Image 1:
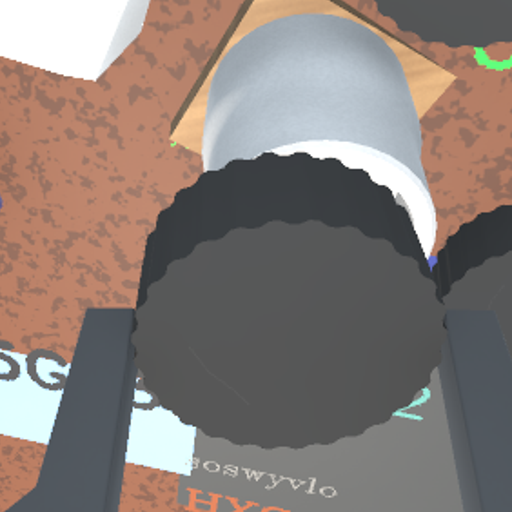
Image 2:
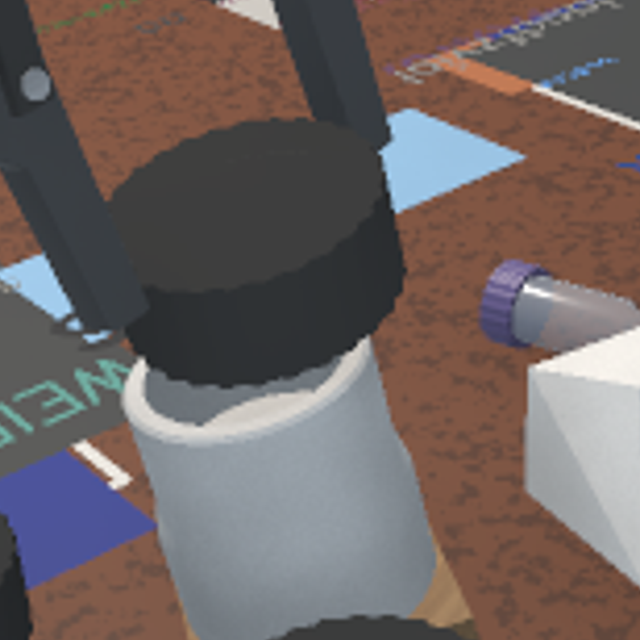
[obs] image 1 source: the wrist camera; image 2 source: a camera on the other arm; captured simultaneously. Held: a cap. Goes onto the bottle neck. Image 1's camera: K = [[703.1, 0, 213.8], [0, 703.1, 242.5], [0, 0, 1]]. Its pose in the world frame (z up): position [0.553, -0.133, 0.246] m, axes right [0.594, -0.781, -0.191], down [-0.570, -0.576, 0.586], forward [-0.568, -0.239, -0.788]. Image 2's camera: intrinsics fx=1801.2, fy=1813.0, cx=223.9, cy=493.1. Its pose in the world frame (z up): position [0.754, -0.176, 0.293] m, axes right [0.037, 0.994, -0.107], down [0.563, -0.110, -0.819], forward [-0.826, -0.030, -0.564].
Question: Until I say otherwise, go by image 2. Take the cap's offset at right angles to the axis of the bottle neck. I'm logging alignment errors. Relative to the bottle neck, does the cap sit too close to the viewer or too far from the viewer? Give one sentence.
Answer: It sits too far from the viewer.

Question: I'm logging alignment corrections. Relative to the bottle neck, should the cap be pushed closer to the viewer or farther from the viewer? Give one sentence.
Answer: It should be pushed closer to the viewer.

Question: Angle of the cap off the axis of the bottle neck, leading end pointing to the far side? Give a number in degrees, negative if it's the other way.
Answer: 6

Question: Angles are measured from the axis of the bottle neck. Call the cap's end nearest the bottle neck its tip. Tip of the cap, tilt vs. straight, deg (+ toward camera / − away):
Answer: -6°
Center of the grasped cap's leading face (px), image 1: [280, 272]
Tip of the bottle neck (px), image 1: [317, 241]
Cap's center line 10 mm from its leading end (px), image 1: [283, 310]
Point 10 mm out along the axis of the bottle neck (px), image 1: [320, 279]
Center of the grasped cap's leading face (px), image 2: [264, 294]
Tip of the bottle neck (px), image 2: [243, 362]
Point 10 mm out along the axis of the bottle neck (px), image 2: [228, 313]
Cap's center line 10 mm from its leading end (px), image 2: [250, 246]
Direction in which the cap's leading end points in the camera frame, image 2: [0.24, 0.72, 0.65]
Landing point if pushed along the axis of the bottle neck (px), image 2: [278, 343]
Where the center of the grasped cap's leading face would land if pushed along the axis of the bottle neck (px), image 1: [279, 236]
